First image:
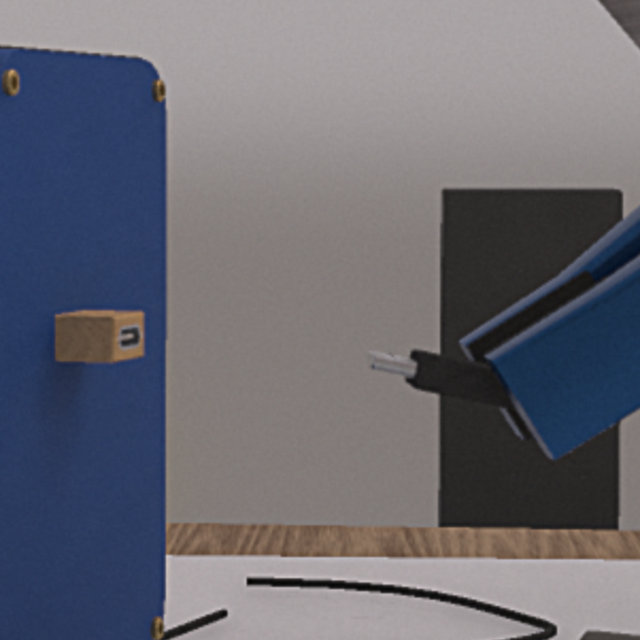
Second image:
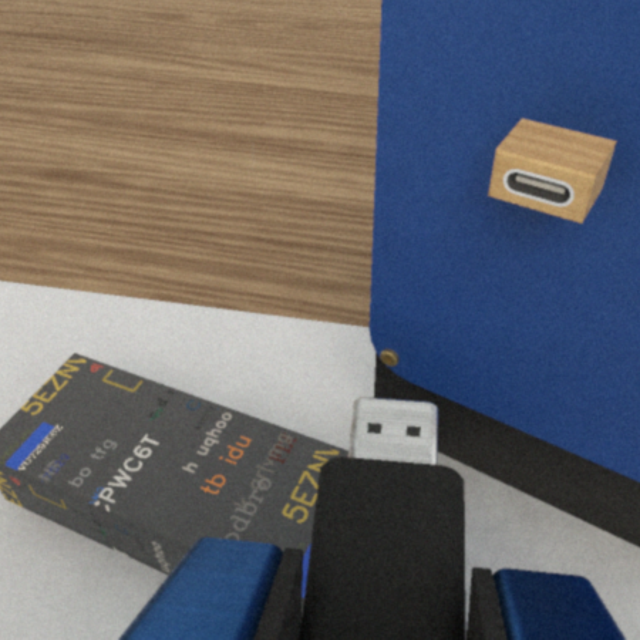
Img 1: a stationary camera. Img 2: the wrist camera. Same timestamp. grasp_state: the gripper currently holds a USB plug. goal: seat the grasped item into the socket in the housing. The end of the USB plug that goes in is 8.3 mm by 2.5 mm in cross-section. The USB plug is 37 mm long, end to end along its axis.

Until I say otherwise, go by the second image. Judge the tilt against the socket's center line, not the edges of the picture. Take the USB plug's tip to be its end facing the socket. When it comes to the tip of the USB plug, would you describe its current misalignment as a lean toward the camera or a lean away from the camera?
Toward

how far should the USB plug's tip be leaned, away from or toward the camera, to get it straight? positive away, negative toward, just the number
+4.2°

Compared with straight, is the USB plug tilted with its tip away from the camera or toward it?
It's tilted with its tip toward the camera.

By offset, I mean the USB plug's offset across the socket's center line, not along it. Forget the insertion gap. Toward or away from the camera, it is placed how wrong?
Too far away from the camera

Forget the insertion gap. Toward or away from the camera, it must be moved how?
Toward the camera

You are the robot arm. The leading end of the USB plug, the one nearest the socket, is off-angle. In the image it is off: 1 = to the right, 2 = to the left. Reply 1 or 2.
2

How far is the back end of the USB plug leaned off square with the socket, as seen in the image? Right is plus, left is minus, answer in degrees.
27.3°
